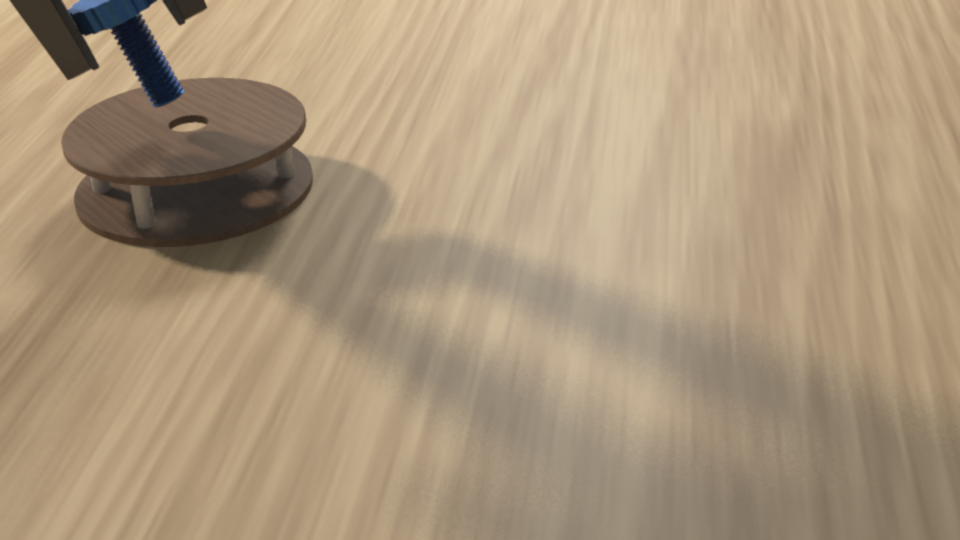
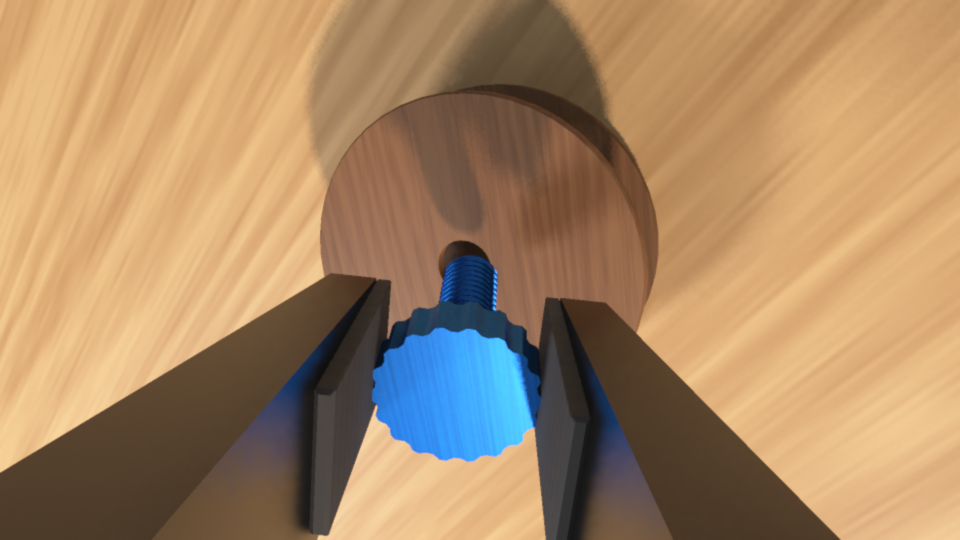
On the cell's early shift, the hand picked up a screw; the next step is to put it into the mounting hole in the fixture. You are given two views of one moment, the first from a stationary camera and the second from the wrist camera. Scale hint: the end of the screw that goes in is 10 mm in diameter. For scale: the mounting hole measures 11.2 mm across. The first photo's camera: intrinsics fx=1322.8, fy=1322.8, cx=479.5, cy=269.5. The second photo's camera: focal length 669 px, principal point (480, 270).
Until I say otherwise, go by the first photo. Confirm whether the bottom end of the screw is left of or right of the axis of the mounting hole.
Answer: left

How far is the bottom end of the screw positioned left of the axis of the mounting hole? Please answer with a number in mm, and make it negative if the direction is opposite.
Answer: +4

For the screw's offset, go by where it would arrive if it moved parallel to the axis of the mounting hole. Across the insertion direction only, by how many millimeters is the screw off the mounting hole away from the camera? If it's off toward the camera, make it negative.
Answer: -3 mm

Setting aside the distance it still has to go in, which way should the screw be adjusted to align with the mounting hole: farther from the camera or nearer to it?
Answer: Farther

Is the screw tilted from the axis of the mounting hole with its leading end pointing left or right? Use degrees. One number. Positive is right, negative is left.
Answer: +19.2

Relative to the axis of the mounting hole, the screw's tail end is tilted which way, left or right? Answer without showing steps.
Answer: left

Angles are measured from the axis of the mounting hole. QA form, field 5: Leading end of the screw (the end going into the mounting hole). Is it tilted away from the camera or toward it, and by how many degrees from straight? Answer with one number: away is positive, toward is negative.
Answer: -6.4°

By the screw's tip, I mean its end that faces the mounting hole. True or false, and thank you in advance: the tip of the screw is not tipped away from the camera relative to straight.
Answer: True

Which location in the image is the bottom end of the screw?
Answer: (168, 98)

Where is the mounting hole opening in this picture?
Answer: (188, 123)

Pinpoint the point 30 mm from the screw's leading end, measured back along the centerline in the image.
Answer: (113, 1)

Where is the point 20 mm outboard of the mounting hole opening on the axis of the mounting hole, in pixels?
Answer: (177, 56)

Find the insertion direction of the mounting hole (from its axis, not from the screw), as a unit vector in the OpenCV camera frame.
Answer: [0.04, 0.86, 0.51]

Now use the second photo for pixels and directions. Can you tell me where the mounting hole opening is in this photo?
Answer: (464, 267)

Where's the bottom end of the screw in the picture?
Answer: (470, 277)

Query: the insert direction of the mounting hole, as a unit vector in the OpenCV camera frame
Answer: [0.34, -0.31, 0.89]

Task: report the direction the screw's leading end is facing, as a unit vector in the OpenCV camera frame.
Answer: [0.05, -0.50, 0.86]

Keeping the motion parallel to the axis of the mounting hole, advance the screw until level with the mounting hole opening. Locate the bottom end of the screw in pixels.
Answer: (487, 262)

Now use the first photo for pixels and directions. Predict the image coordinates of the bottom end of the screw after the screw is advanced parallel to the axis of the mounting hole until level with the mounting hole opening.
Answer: (174, 129)
